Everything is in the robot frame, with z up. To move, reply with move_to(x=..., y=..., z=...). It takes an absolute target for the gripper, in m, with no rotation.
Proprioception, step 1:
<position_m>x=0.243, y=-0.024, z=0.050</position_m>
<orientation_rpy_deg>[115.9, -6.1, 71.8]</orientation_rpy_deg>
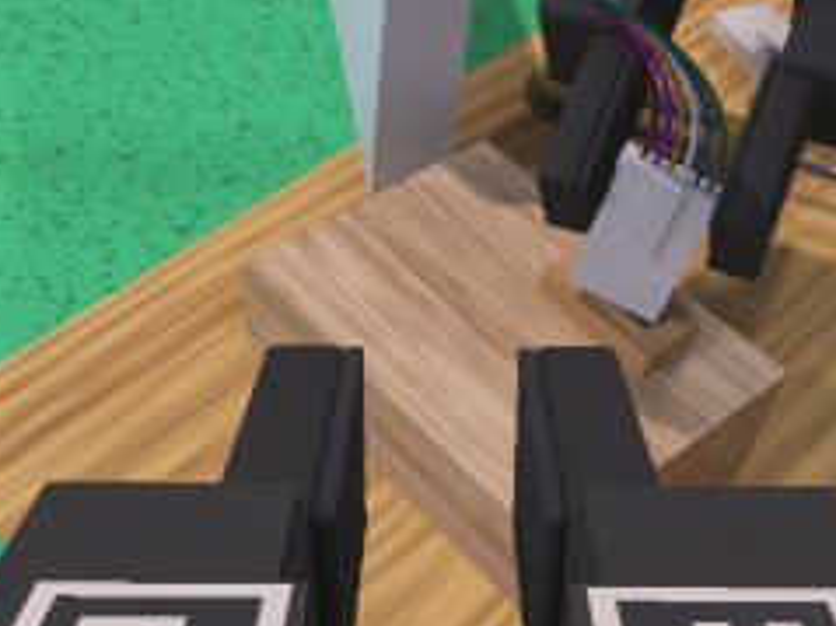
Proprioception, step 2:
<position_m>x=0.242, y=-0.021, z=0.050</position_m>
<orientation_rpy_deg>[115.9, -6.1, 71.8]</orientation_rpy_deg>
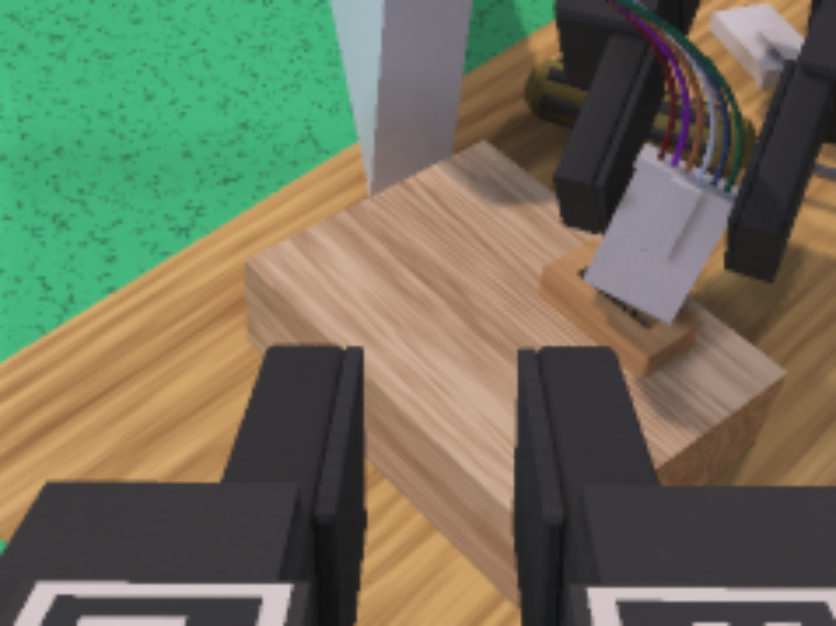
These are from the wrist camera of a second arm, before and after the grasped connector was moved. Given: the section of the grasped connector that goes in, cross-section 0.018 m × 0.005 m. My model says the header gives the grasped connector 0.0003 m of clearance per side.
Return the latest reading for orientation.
[115.9, -6.1, 71.8]
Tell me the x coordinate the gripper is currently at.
0.242
